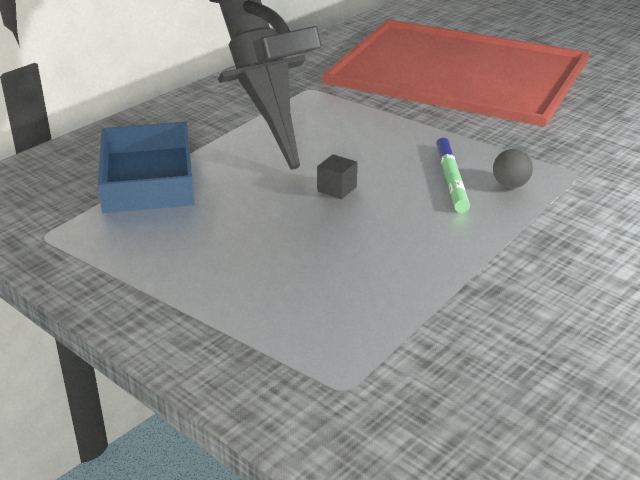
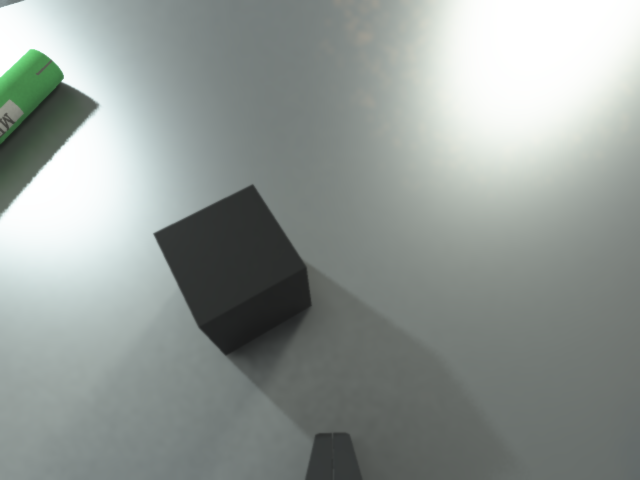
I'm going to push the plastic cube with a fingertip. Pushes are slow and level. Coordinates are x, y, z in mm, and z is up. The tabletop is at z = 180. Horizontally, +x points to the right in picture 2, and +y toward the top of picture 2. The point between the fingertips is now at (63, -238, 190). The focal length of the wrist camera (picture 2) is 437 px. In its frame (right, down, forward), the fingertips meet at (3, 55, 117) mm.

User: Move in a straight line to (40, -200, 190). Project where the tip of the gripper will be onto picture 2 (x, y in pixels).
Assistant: (257, 310)

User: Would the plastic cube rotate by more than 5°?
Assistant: No

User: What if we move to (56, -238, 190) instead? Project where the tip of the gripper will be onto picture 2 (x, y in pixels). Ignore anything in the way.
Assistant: (308, 444)

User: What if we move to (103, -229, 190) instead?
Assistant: (478, 411)

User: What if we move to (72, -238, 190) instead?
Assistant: (368, 444)

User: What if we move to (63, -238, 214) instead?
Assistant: (332, 439)

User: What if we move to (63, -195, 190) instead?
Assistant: (330, 294)

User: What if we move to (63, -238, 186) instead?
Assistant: (332, 445)
